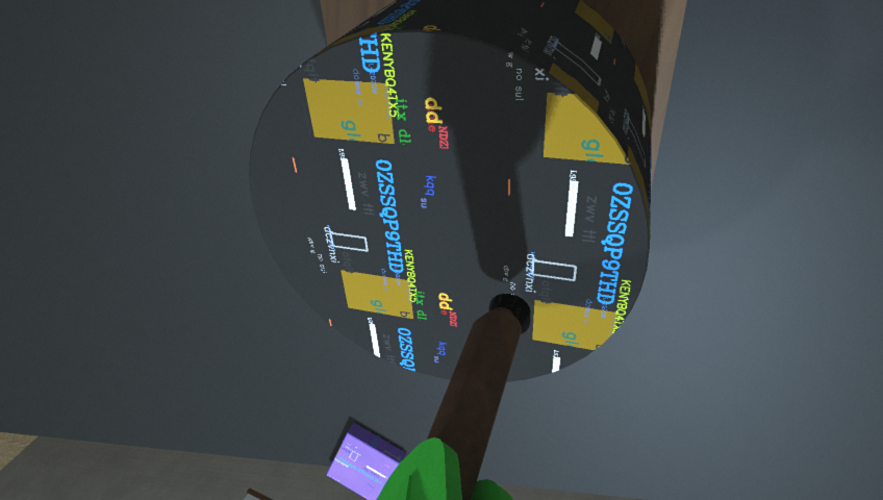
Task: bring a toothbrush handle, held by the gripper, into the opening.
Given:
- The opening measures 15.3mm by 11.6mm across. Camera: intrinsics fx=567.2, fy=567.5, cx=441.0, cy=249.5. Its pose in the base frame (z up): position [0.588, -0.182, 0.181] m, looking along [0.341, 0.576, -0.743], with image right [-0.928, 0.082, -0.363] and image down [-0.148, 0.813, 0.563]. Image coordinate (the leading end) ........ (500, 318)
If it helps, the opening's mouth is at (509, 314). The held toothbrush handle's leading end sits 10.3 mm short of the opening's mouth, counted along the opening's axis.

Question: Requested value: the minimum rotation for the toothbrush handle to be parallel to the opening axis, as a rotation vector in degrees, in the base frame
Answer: [0, -1, 0]
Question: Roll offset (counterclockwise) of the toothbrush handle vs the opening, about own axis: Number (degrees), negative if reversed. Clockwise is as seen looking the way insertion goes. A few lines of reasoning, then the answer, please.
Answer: Across its leading end, its midline runs from (491, 311) to (508, 326)
Matched to the opening, that would run from (488, 316) to (511, 320)
So it's rolled about 42° clockwise
Answer: -42
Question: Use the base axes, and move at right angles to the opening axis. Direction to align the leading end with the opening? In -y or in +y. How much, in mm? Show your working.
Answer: Move right ≈ 2.1 mm, along [-0.97, 0.23, -0.08]
Move away from the camera ≈ 7.5 mm, along [0.23, 0.97, 0.02]
y: 2.1 × 0.23 + 7.5 × 0.97 = 7.8 mm
Answer: +y, 7.8 mm
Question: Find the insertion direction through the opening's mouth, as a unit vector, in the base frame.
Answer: [0.08, 0.00, -1.00]
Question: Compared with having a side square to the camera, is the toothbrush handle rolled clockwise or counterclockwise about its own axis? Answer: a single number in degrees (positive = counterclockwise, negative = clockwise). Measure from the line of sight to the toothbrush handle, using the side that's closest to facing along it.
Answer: -28
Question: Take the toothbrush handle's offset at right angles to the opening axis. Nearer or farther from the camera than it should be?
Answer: nearer
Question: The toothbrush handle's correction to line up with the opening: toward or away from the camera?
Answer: Away
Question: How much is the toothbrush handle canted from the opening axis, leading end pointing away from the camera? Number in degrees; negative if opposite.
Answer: 0
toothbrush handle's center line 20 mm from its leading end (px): (479, 376)
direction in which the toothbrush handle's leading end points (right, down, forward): [0.31, -0.57, 0.76]
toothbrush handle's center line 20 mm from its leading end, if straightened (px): (481, 377)
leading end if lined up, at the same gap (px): (501, 340)
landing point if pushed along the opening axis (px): (508, 293)
